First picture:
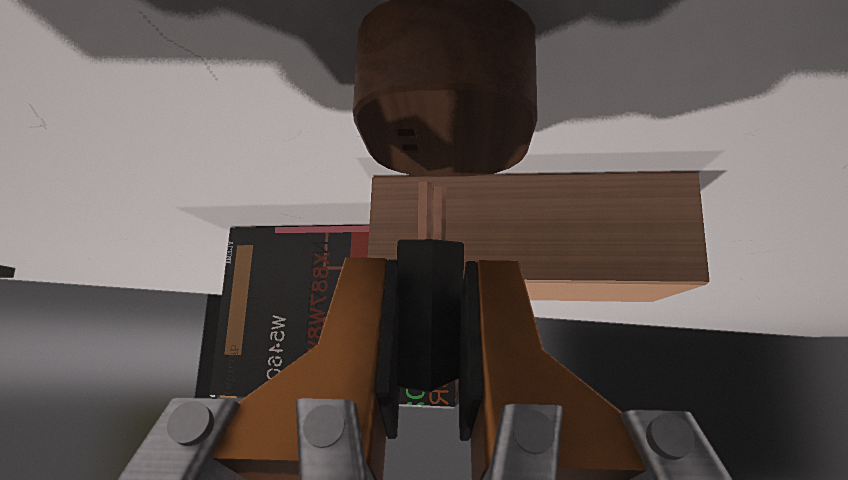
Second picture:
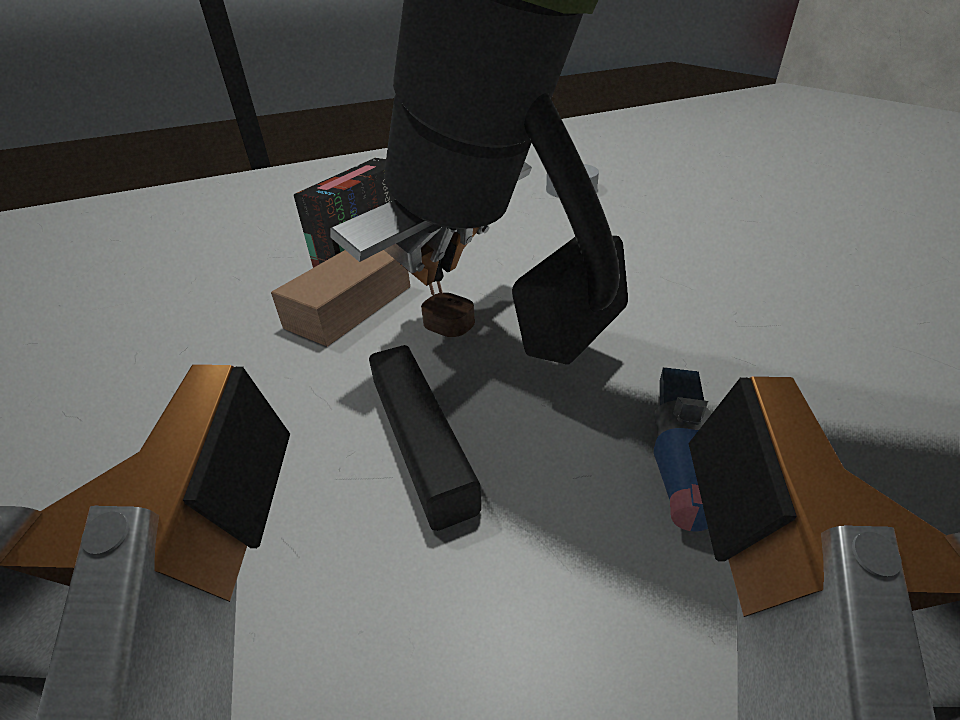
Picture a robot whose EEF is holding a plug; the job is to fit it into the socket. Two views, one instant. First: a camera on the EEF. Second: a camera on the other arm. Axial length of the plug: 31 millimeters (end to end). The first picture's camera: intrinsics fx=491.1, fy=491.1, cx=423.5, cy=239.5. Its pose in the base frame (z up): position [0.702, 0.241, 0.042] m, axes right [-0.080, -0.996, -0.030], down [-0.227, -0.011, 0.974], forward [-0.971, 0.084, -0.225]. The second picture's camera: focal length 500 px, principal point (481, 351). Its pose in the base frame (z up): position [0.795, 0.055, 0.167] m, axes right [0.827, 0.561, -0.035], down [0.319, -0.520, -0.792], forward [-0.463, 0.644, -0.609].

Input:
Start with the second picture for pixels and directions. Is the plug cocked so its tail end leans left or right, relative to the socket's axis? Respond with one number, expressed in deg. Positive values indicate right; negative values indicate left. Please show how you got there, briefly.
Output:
Tip at (437, 294)
10 mm back along its center line: (433, 278)
If it were straight, that would be at (435, 278)
The difference has a component of 2.5 px left
At about 1.75 px/mm, that's 2.5 / 1.75 = 1.4 mm
Its tail end leans asin(1.4 / 10) = 8° that way, so its tip points right
Answer: -8

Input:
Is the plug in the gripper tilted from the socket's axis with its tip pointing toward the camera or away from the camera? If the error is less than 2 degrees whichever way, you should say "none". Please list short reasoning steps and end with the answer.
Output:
Tip at (437, 294)
10 mm back along its center line: (433, 278)
If it were straight, that would be at (435, 278)
The difference has a component of 1.0 px away from the camera
At about 0.85 px/mm, that's 1.0 / 0.85 = 1.2 mm
Its tail end leans asin(1.2 / 10) = 7° that way, so its tip points toward the camera
Answer: Toward

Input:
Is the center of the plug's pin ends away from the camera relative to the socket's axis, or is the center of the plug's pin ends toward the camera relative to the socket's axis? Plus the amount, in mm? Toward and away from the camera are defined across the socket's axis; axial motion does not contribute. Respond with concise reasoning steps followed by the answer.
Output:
The second picture: tip at (437, 294), socket at (453, 300)
The first picture: tip at (432, 184), socket at (407, 141)
Let g be the gap along the axis, d the offset away from the second picture's camera, and s the offset to the right in the second picture
s ≈ -8.9 mm
In the second picture it looks 4.5 mm out along the axis: 0.85 g + 0.52 d + 0.01 s = 4.5
In the first picture it looks 4.3 mm across the axis (right is positive): -0.67 d - 0.74 s = 4.3
Solving: g = 3.3 mm, d = 3.4 mm
Answer: Away, 3.4 mm

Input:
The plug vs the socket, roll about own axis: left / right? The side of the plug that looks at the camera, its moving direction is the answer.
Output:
Right

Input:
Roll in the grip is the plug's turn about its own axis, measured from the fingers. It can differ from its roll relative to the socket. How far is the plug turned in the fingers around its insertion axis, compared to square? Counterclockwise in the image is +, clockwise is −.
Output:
28°

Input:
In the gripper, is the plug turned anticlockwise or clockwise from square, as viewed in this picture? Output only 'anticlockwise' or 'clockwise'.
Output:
anticlockwise

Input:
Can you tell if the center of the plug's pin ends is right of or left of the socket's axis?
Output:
Left

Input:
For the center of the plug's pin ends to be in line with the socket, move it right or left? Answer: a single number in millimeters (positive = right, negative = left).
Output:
8.9
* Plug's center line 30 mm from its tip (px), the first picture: (430, 374)
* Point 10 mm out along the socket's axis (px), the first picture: (404, 208)
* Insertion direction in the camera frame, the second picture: [0.04, 0.79, 0.61]
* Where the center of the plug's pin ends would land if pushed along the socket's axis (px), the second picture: (437, 298)
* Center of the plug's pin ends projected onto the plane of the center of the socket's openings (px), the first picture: (433, 165)

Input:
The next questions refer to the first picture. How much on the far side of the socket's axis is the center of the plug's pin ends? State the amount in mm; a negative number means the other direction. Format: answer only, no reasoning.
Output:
8.6

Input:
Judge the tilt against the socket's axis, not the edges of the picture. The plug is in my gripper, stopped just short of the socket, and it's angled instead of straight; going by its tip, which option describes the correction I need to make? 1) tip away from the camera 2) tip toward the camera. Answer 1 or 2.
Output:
1
